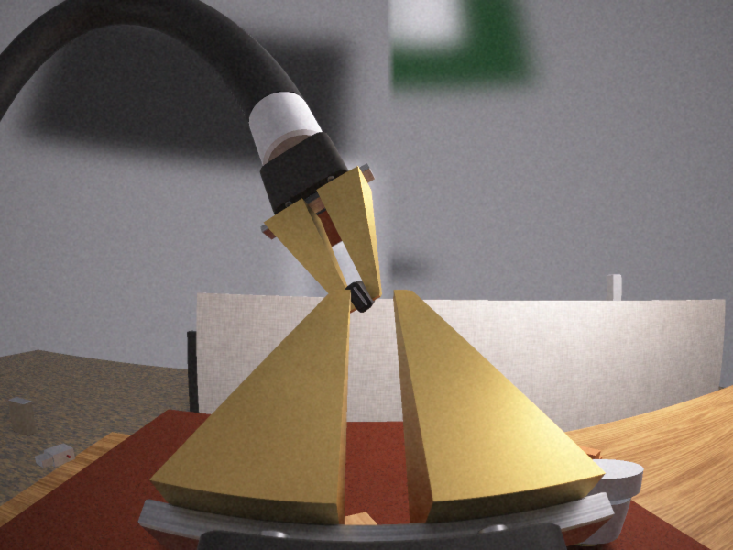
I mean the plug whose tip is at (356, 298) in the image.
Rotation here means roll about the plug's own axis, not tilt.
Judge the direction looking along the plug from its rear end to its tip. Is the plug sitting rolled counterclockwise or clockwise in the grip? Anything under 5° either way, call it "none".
Clockwise

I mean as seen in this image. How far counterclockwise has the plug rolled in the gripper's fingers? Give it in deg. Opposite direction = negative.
+7

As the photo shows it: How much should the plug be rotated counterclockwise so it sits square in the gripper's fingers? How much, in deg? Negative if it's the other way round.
-7
